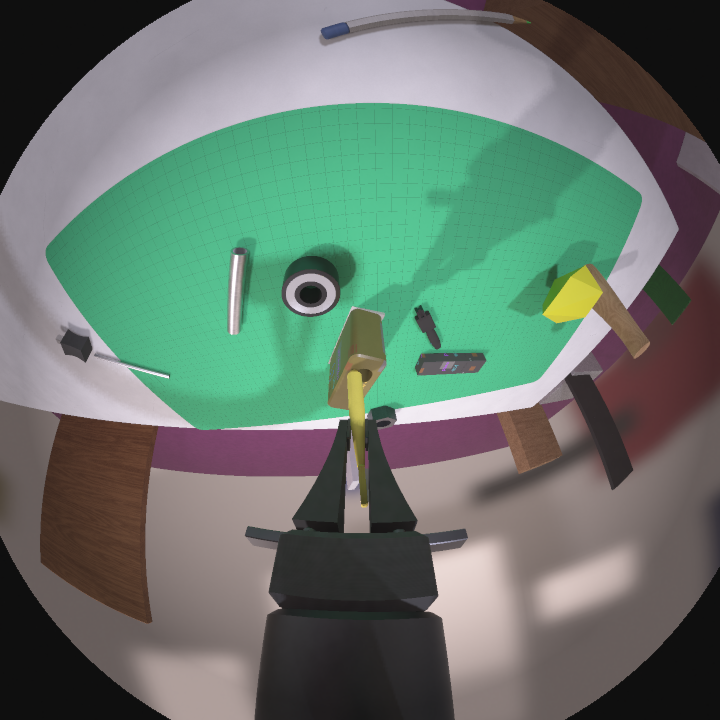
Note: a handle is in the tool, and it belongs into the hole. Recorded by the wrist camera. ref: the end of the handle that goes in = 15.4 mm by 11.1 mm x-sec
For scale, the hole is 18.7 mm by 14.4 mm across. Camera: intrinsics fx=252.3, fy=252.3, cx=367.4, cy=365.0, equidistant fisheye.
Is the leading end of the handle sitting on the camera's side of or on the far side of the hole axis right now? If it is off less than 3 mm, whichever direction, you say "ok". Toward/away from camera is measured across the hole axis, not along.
camera's side
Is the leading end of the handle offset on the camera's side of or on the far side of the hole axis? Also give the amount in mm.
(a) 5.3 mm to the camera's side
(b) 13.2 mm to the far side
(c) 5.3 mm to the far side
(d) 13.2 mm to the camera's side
a
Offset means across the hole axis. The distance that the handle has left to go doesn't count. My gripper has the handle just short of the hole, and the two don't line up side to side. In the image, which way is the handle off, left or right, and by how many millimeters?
Left, 6.5 mm
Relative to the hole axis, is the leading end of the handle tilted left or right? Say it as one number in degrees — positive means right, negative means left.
-2.7
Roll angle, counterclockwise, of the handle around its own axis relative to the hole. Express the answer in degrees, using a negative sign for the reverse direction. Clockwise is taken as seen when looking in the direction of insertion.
20.4
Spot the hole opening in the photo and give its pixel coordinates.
(362, 376)
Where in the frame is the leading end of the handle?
(354, 373)
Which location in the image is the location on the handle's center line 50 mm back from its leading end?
(358, 432)
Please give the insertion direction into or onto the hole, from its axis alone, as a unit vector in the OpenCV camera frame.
[-0.04, -0.77, 0.63]
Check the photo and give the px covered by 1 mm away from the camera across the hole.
0.8
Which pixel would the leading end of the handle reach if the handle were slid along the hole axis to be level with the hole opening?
(354, 372)
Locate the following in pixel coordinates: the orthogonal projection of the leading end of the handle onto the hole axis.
(362, 377)
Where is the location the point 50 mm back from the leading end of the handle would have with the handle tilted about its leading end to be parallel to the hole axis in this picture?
(355, 432)
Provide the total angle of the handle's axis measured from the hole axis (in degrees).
2.7°
